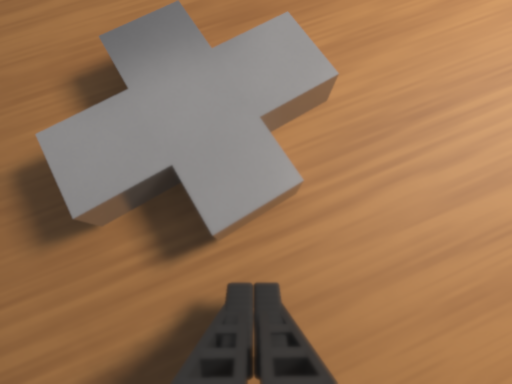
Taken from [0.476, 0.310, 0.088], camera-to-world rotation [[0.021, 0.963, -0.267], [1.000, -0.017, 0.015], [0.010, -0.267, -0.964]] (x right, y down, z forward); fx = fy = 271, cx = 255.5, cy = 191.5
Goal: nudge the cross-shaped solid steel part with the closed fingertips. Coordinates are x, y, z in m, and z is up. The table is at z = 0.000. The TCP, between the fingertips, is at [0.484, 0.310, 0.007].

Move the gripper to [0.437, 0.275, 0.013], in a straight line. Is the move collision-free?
No.
